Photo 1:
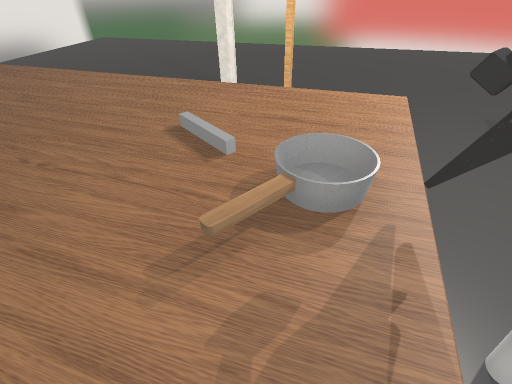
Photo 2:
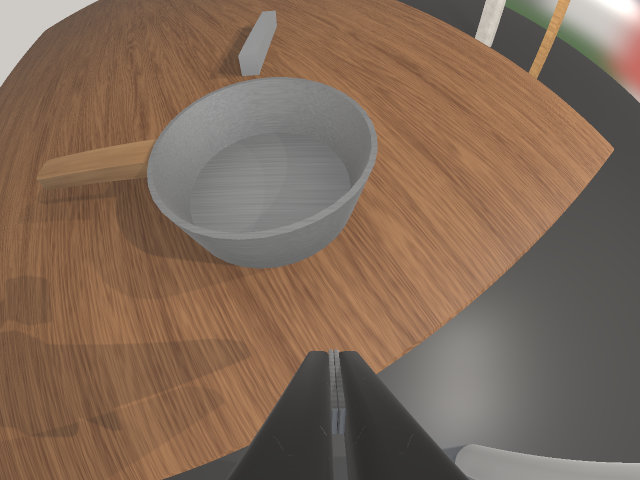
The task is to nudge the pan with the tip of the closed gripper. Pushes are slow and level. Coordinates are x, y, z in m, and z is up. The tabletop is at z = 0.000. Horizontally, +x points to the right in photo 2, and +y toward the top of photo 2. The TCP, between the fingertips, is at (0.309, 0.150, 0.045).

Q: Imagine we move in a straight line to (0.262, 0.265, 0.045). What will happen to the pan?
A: It slides along with almost no turn.
